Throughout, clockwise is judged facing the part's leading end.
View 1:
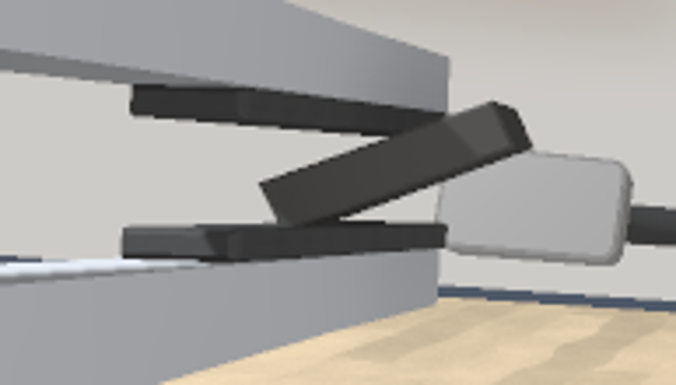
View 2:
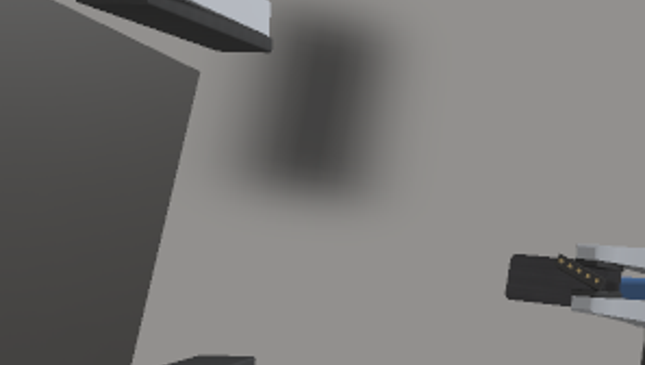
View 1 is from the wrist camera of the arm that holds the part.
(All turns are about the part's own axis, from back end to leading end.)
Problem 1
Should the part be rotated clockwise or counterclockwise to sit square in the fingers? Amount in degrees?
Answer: Counterclockwise, 25°
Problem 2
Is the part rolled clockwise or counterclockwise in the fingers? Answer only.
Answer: Clockwise
